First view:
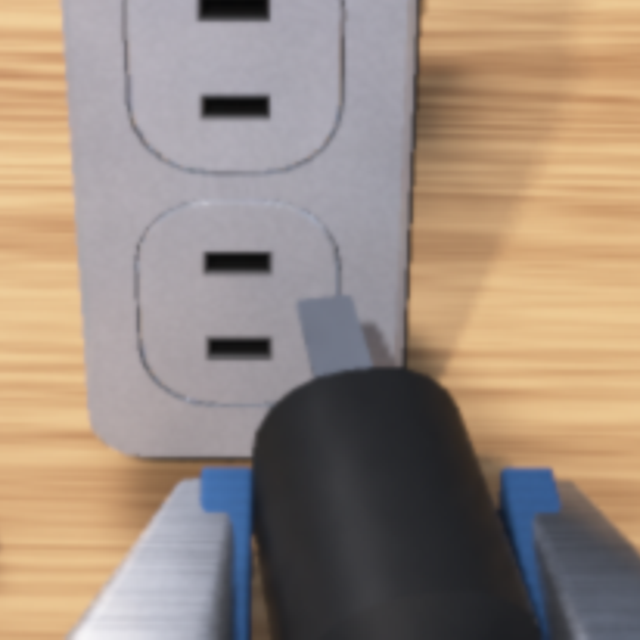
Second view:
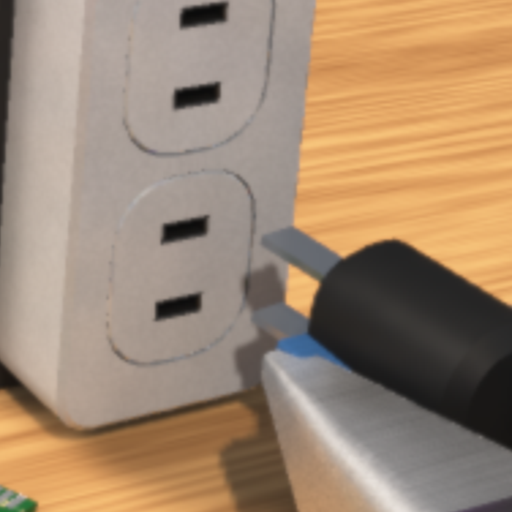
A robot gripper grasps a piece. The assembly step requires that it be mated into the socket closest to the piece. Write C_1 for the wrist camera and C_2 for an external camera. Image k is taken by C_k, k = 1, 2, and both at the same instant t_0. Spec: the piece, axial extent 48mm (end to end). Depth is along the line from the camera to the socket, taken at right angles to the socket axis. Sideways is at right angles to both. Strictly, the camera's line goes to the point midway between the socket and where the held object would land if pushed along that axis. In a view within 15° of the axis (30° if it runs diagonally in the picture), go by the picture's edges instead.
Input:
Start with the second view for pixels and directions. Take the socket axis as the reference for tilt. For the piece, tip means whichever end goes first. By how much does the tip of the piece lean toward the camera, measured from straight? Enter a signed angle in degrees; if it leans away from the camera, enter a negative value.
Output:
7.9°
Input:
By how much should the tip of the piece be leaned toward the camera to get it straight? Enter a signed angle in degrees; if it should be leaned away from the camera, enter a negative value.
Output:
-7.9°
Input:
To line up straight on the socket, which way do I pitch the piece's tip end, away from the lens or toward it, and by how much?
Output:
Away from the lens, 7.9°
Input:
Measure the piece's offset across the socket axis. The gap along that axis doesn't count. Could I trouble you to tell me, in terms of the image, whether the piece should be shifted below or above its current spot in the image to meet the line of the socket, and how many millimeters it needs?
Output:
Below, 7.8 mm
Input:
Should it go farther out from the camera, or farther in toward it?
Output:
Farther in toward the camera, 6.6 mm.
